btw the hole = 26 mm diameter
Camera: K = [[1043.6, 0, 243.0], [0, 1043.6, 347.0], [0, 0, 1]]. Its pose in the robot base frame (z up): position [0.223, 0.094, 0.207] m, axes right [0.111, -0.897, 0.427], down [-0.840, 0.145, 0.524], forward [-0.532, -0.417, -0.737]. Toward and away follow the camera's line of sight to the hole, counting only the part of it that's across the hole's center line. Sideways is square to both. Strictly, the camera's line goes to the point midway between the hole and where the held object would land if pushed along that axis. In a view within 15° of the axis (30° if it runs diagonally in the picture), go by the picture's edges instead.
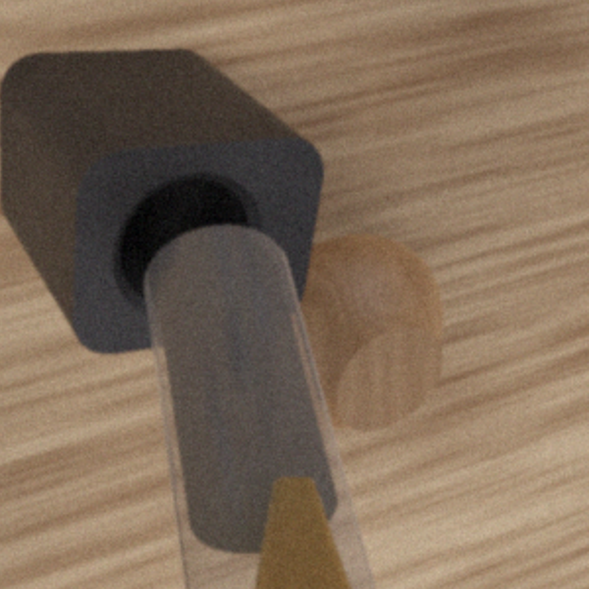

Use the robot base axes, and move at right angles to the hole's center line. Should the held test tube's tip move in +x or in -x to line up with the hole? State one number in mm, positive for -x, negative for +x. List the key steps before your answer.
Move right ≈ -0.3 mm, along [0.64, -0.76, 0.00]
Move away from the camera ≈ 1.0 mm, along [-0.76, -0.64, 0.00]
x: -0.3 × 0.64 + 1.0 × -0.76 = -1.0 mm
So: 1.0
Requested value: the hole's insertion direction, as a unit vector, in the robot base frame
[0.00, 0.00, -1.00]
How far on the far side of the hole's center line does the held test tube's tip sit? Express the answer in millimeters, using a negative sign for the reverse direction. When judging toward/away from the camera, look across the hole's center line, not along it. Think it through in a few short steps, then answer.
Tip at (216, 276), hole at (189, 248)
Gap along the axis ≈ 12.5 mm
Pushed straight in, it lands at (188, 244)
Its miss has a component of 4.4 px toward the camera
Scale that way ≈ 4.41 px/mm
Offset = 4.4 / 4.41 = 1.0 mm
So: -1.0
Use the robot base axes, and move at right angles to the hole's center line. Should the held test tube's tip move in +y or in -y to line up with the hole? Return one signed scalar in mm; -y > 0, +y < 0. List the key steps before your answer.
Move right ≈ -0.3 mm, along [0.64, -0.76, 0.00]
Move away from the camera ≈ 1.0 mm, along [-0.76, -0.64, 0.00]
y: -0.3 × -0.76 + 1.0 × -0.64 = -0.4 mm
So: 0.4
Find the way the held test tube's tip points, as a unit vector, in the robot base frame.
[0.25, -0.24, -0.94]
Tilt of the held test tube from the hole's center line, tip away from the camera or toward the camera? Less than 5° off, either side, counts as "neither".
neither
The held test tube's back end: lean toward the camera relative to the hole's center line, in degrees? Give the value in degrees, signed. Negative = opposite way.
-2
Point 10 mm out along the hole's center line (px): (211, 274)
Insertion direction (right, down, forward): [-0.43, -0.52, 0.74]
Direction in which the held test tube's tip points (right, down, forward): [-0.16, -0.74, 0.66]
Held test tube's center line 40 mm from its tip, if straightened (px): (327, 406)
